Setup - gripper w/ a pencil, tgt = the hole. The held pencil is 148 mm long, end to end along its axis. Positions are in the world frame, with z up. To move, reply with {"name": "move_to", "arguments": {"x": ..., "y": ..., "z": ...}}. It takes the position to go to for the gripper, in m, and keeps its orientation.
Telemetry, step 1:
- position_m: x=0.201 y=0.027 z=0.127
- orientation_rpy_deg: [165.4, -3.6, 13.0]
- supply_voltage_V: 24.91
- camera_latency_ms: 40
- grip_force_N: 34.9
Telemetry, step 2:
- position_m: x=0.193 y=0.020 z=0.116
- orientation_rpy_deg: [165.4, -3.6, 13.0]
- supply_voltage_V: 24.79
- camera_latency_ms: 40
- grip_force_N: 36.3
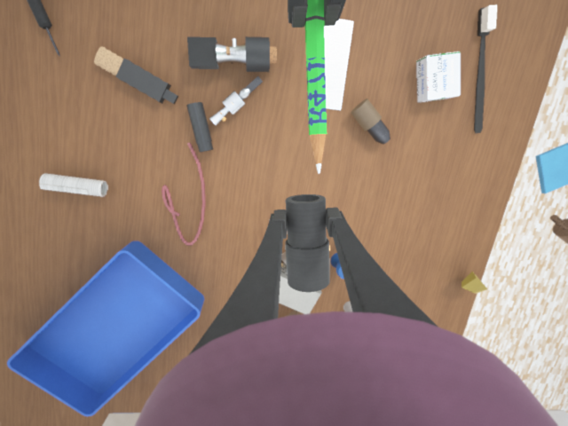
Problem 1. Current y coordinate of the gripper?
0.020 m
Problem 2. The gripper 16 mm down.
{"name": "move_to", "arguments": {"x": 0.193, "y": 0.020, "z": 0.100}}
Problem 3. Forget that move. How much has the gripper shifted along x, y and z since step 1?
x=-0.008 y=-0.007 z=-0.011
